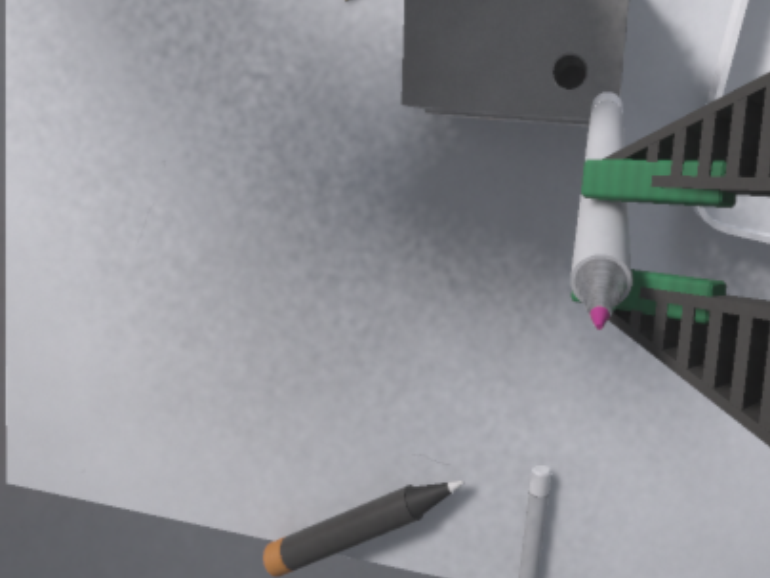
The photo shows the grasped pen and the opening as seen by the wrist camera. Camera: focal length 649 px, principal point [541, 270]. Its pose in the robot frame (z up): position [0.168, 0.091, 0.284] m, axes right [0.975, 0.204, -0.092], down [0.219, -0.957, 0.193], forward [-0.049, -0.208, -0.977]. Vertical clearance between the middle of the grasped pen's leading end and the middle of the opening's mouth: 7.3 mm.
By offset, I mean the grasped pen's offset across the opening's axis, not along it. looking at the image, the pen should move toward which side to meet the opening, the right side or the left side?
the left side
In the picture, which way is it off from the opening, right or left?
right
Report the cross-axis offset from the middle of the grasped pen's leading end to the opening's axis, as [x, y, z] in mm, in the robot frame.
[-14.0, 8.4, 0.0]
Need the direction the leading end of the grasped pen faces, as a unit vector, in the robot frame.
[-0.05, 0.28, -0.96]
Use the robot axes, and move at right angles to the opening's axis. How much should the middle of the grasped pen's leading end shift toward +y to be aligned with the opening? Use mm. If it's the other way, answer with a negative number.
8.4
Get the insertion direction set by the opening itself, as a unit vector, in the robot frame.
[0.00, 0.00, -1.00]
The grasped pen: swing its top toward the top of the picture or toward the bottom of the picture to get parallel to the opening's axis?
up
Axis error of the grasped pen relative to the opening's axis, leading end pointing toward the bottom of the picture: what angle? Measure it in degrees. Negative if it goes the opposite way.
-16
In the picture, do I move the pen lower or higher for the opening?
Move it higher in the picture.
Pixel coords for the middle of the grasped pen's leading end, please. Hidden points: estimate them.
[607, 106]
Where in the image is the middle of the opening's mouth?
[569, 72]
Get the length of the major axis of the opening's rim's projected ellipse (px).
35 px
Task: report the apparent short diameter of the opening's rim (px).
33 px
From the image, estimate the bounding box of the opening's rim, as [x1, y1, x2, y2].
[552, 54, 586, 89]
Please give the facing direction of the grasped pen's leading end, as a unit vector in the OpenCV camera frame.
[0.10, -0.46, 0.88]
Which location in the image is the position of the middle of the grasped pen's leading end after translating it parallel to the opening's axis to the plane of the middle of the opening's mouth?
[606, 108]
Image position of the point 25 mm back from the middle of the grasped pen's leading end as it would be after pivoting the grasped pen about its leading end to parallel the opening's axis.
[607, 101]
